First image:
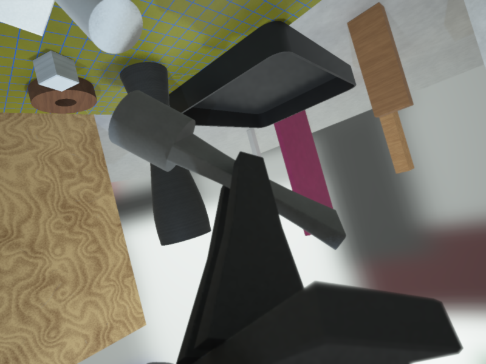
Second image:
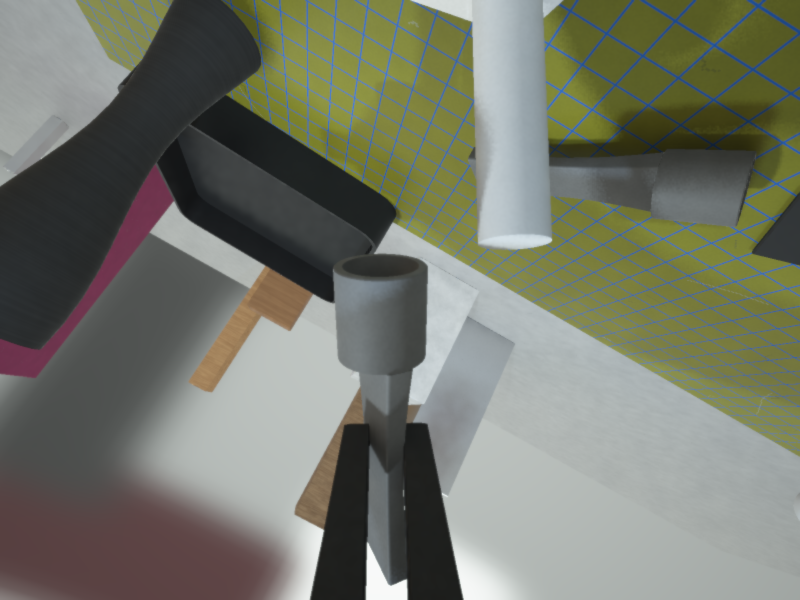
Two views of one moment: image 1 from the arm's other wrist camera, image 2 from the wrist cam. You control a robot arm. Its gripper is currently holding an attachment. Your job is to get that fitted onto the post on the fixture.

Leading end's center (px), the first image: (127, 117)
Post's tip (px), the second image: (514, 242)
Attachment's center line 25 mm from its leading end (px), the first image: (188, 150)
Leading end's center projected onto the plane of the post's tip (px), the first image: (120, 109)
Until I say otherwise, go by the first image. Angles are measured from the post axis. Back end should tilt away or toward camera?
toward
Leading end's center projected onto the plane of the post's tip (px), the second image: (380, 245)
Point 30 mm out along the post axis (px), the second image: (518, 379)
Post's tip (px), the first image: (117, 27)
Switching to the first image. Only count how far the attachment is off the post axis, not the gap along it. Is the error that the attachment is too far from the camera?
Yes
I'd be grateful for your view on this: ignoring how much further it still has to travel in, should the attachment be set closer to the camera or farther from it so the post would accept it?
closer
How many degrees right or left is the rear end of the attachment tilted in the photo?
19° right.
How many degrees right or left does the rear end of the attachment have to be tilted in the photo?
19° left.
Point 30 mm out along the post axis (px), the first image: (180, 90)
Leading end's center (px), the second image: (380, 265)
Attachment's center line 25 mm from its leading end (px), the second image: (382, 364)
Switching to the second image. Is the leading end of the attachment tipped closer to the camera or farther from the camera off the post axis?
Closer
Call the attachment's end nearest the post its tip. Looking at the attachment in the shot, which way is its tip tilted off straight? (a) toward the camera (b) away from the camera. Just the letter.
a
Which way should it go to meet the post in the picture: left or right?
Right
